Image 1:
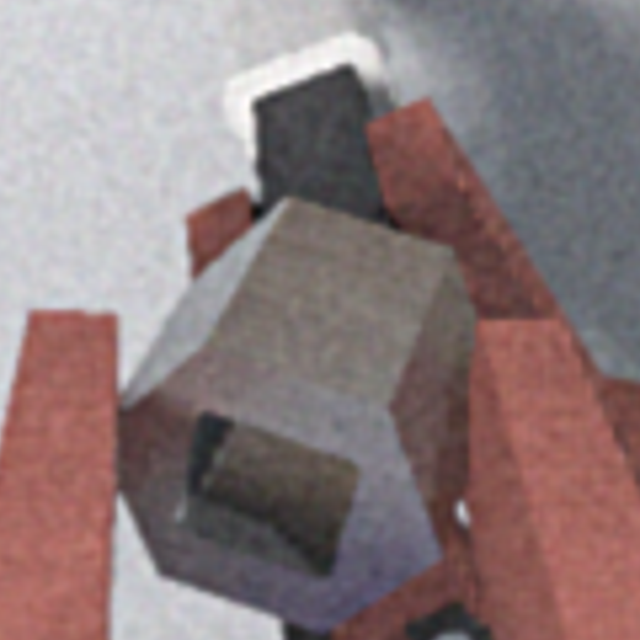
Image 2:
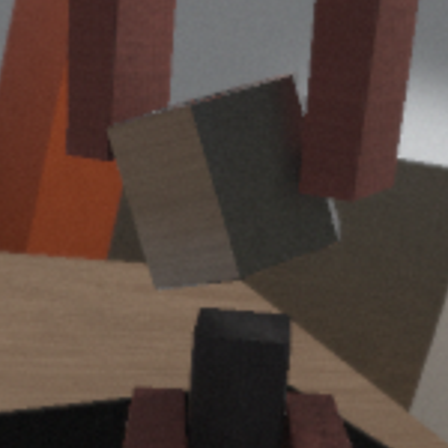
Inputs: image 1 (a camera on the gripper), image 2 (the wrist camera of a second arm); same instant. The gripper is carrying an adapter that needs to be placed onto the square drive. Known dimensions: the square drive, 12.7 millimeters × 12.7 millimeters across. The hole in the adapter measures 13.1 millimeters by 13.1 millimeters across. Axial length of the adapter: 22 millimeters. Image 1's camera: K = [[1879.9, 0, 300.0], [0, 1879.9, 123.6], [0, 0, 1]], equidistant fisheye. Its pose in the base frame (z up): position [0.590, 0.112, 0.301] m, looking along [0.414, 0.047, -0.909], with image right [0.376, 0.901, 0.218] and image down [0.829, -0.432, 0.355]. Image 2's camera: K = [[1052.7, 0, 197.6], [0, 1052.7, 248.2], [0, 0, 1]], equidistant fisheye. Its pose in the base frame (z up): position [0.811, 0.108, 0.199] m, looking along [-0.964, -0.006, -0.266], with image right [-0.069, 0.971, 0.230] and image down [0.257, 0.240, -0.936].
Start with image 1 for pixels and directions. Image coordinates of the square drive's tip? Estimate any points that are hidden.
(356, 338)

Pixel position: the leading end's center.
(343, 336)

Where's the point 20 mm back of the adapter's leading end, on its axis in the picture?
(274, 479)

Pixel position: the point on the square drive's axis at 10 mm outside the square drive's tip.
(365, 397)

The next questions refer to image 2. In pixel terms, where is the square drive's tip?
(244, 324)

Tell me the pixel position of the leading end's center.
(250, 256)

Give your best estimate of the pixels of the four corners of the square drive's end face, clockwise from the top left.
(200, 306), (291, 314), (291, 344), (192, 335)

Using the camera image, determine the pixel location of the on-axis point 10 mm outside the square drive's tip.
(250, 251)

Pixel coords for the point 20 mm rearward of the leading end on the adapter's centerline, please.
(209, 114)

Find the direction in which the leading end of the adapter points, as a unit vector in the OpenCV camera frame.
[0.28, 0.95, 0.16]

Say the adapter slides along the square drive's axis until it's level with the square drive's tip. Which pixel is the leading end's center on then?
(246, 312)

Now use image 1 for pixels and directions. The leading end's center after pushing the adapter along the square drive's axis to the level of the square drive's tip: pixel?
(336, 291)

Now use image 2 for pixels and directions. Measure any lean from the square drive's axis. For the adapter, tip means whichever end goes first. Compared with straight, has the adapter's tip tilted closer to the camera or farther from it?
Closer to the camera.

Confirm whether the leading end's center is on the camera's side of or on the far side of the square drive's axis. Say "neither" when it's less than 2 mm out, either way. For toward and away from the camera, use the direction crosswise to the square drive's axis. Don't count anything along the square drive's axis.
Far side

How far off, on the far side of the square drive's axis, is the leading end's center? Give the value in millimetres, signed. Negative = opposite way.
5.3

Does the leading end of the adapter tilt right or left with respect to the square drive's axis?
Right

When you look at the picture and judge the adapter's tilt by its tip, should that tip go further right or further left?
The tip should go further left.

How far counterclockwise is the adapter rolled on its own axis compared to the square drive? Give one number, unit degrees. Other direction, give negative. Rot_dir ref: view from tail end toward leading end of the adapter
-33

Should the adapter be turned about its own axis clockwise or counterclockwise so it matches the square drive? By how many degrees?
Counterclockwise, 33 deg

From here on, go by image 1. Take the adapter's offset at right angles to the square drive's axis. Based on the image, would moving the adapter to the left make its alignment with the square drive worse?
Yes

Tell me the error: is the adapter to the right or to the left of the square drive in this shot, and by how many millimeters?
To the left, 1.1 millimeters
